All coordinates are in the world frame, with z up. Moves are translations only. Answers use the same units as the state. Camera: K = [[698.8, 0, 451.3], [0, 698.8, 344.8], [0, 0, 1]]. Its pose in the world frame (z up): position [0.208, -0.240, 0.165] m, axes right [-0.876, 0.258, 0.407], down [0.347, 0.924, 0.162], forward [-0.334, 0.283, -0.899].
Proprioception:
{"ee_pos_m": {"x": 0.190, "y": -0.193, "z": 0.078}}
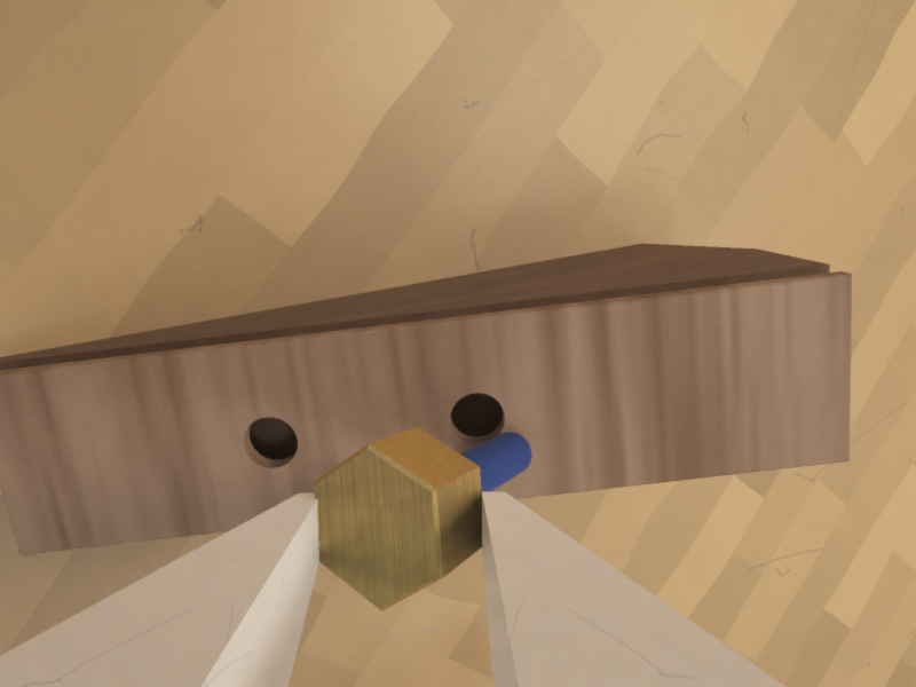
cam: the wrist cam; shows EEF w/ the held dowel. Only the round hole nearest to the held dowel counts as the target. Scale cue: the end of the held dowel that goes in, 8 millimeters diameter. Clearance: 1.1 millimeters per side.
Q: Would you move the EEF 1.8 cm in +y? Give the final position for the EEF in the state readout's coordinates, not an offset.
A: {"x": 0.190, "y": -0.175, "z": 0.078}
